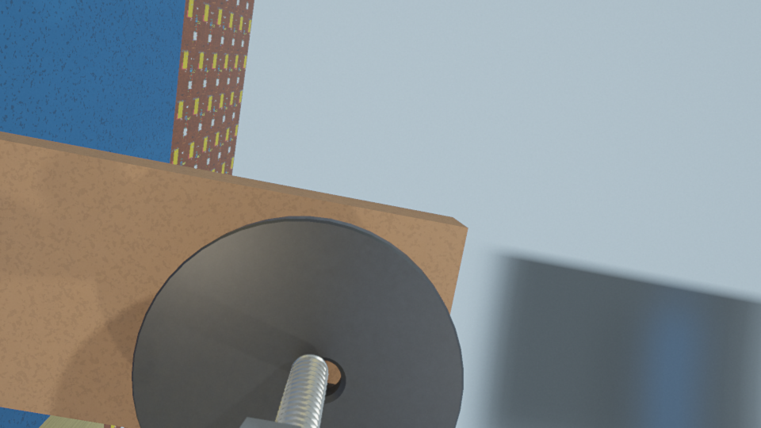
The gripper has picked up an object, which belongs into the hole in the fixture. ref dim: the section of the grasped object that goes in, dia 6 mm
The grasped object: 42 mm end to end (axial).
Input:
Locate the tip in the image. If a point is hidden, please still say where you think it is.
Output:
[310, 370]
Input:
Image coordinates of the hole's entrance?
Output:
[321, 380]
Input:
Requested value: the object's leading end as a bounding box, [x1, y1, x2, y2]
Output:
[291, 353, 328, 386]
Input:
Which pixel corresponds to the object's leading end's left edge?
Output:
[292, 366]
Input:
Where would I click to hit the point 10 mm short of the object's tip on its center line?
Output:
[301, 406]
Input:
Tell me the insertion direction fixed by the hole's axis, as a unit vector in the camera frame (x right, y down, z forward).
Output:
[-0.03, -0.10, 0.99]
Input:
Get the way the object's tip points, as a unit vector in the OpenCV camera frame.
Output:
[-0.01, -0.22, 0.98]
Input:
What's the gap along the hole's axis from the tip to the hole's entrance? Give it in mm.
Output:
2.3 mm
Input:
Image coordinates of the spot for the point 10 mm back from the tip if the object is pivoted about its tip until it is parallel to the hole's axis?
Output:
[303, 398]
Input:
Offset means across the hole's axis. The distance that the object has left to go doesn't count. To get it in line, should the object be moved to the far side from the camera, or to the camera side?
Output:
To the far side from the camera, 2.3 mm.
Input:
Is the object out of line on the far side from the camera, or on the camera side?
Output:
On the camera side, 2.3 mm.
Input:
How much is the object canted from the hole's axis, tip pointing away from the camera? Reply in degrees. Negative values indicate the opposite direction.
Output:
-7
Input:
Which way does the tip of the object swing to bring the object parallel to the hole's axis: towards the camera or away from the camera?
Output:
away
